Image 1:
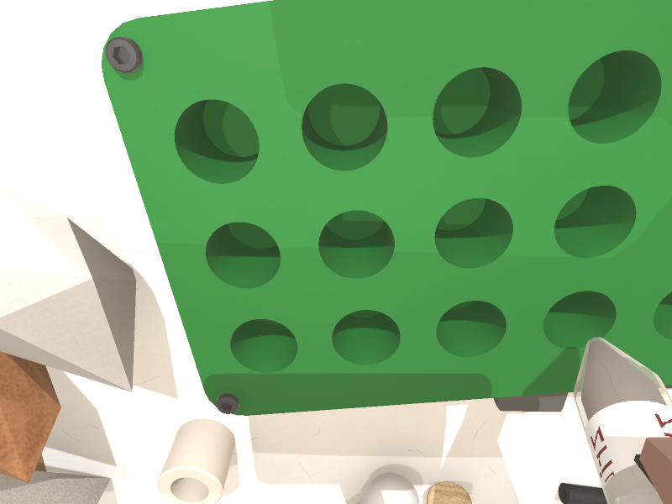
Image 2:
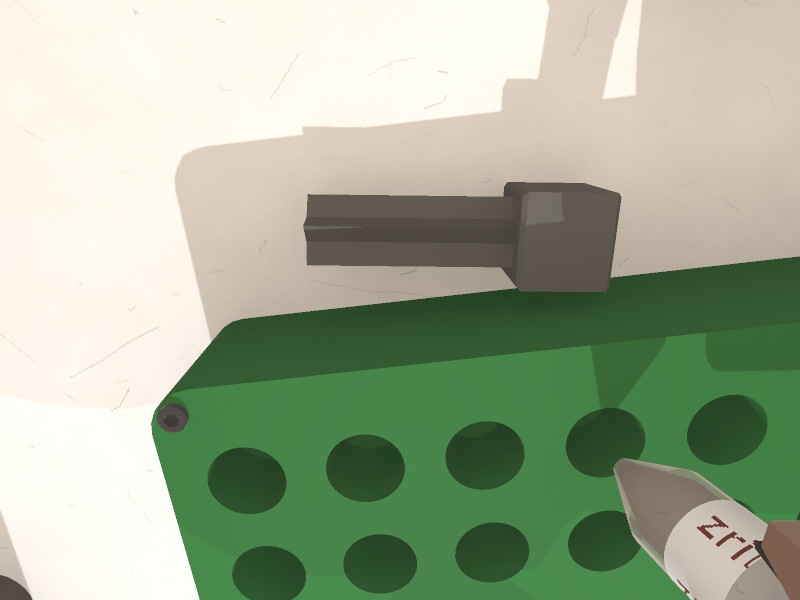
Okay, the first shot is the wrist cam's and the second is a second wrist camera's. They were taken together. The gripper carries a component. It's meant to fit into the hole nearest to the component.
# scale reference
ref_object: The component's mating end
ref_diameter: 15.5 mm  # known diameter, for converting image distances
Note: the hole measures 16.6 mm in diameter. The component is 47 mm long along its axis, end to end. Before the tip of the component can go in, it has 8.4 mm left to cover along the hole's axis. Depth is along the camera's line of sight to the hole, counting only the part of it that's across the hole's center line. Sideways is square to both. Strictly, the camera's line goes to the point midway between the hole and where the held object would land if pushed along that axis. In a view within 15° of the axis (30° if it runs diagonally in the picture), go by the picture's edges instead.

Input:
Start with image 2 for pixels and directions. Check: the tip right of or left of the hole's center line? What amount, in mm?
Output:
0.2 mm right
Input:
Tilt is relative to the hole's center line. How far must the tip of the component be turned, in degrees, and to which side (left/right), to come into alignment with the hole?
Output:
11 degrees, right
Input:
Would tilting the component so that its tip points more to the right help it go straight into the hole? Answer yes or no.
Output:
yes
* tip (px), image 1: [596, 343]
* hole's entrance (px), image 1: [579, 320]
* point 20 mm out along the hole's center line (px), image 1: [626, 381]
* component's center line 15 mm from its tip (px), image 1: [619, 397]
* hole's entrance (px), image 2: [605, 443]
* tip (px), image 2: [622, 467]
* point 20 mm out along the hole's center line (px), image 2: [649, 508]
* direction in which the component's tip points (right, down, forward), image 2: [-0.19, -0.23, 0.96]
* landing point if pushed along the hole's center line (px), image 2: [606, 443]
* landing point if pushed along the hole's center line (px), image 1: [578, 321]
